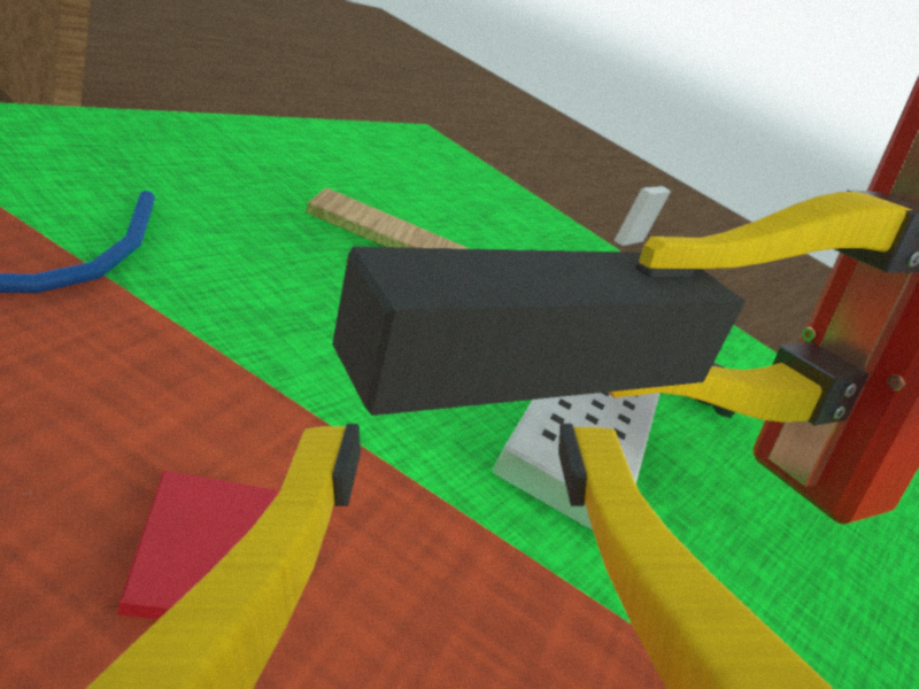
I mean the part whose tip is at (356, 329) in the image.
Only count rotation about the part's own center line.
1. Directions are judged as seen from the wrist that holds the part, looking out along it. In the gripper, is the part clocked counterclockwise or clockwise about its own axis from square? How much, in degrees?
7° counterclockwise

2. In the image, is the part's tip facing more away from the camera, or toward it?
Toward

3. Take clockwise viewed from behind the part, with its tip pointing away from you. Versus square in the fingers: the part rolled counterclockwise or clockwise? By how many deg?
7° counterclockwise
